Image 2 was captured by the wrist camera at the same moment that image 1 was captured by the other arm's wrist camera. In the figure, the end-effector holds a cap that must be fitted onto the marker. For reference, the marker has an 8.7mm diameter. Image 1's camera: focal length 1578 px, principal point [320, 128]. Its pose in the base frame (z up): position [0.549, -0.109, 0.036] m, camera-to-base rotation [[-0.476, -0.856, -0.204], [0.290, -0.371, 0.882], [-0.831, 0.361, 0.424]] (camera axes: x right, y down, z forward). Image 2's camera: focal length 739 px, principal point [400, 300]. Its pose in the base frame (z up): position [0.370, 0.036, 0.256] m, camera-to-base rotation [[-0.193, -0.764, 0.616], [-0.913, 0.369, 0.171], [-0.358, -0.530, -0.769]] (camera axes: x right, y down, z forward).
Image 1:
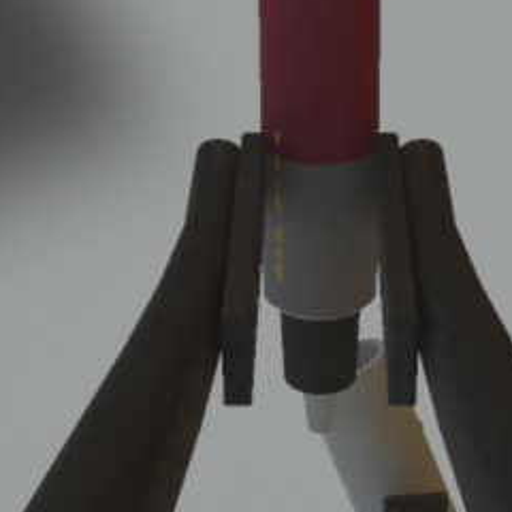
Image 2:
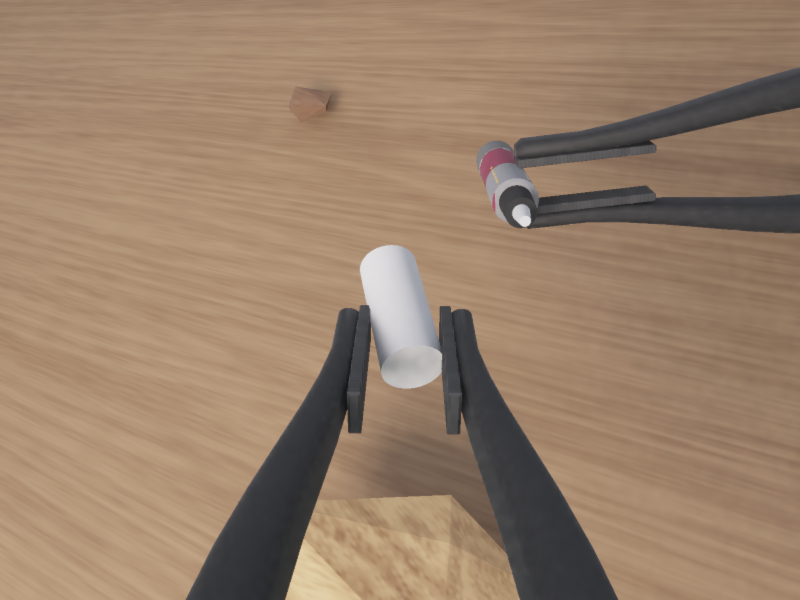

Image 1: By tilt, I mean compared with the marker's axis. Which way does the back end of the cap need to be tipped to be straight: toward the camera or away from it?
The back end needs to be tipped away from the camera.
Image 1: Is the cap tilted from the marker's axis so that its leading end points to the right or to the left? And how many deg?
22° left
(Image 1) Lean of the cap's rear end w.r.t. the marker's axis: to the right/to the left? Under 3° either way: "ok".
right
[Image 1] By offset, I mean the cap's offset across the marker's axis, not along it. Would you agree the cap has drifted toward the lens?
No
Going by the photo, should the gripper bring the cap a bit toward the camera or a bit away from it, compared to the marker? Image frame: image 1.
A bit toward the camera, 32.9 mm.
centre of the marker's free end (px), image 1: [320, 426]
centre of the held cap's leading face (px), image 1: [342, 362]
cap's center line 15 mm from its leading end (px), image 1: [383, 459]
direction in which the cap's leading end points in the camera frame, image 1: [-0.37, -0.90, -0.23]
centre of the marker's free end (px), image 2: [525, 221]
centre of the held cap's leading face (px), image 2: [387, 266]
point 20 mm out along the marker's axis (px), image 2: [538, 249]
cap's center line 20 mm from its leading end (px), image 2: [403, 329]
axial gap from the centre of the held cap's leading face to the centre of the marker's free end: 11.7 mm
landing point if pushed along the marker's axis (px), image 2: [389, 248]
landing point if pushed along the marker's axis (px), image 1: [343, 283]
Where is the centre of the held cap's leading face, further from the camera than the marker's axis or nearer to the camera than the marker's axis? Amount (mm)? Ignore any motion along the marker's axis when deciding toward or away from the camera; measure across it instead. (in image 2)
0.3 mm further
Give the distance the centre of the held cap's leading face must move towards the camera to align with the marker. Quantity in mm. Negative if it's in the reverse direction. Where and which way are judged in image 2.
0.3
